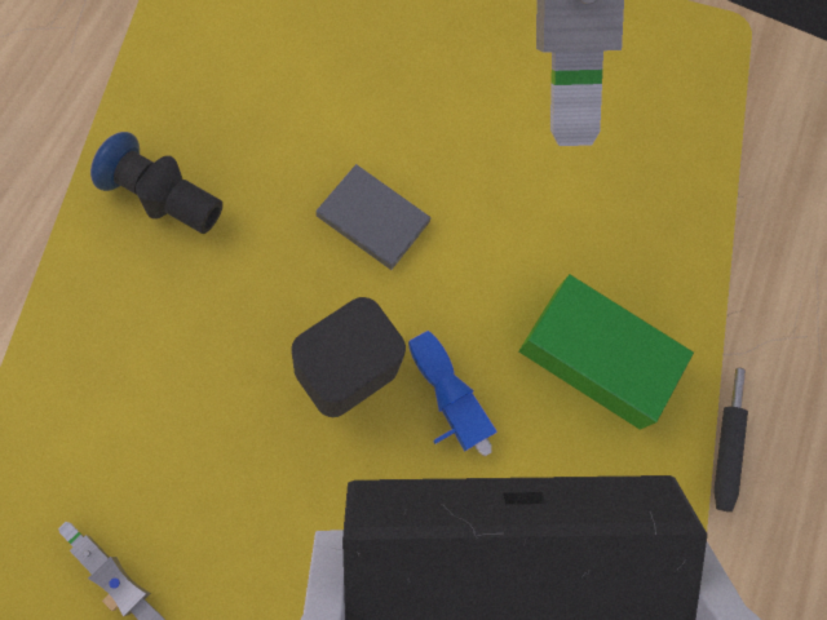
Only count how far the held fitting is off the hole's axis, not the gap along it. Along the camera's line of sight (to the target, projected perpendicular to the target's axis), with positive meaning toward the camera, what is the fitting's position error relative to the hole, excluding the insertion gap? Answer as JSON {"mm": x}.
{"mm": 2.3}
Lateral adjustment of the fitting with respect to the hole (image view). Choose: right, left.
Left
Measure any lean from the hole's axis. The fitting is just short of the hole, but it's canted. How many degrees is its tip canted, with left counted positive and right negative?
-2°
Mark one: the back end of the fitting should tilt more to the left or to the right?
right
